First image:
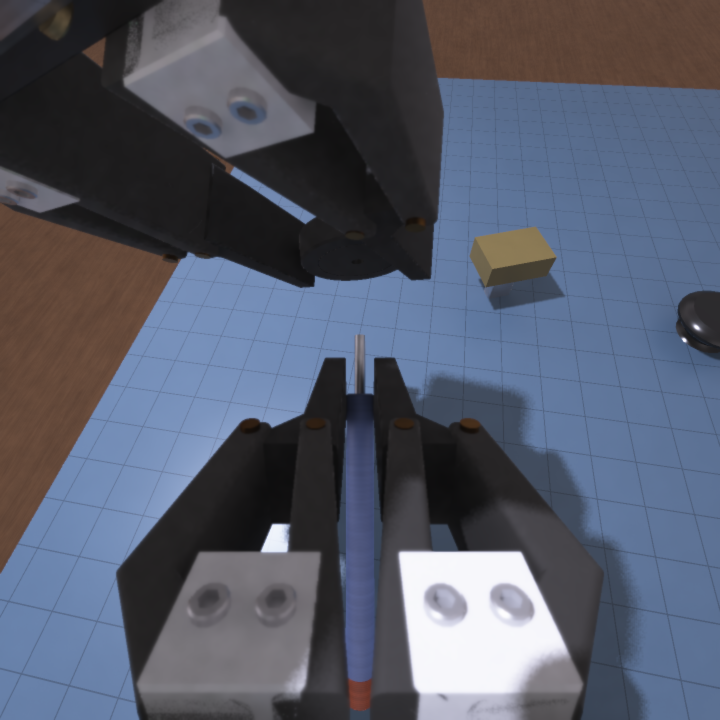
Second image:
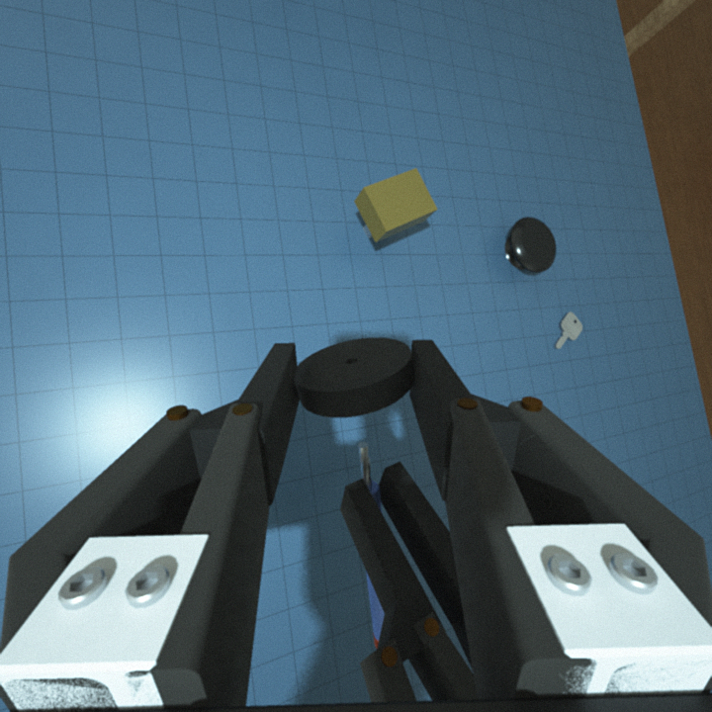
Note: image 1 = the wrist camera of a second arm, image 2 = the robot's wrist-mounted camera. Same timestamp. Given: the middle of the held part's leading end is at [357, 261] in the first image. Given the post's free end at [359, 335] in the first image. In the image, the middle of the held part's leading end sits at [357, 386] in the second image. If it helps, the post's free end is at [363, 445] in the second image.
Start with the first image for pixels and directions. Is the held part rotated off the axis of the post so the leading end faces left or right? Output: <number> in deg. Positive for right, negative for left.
5
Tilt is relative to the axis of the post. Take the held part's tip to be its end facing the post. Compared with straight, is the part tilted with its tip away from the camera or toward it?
It's tilted with its tip toward the camera.
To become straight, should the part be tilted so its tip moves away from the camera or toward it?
It should be tilted so its tip moves away from the camera.
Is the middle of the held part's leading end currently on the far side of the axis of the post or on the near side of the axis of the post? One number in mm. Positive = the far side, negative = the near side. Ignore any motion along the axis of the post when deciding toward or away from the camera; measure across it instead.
-2.1
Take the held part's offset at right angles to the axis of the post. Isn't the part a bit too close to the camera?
Yes
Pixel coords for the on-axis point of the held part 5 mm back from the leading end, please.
[356, 249]
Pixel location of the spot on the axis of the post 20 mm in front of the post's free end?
[359, 283]
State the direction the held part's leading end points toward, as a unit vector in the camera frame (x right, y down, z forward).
[0.09, 0.99, -0.14]
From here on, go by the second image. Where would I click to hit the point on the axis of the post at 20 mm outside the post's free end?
[358, 401]
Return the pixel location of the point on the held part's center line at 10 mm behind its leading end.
[351, 361]
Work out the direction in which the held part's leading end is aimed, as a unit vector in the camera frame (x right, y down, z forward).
[0.20, 0.90, 0.39]
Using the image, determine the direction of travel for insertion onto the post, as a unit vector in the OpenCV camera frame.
[0.10, 0.92, 0.39]
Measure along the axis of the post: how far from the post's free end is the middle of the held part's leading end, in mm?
27.8 mm
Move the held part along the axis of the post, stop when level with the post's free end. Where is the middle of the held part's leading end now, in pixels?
[363, 448]
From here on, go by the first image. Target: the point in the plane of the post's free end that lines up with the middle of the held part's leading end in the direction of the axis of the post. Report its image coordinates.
[357, 334]
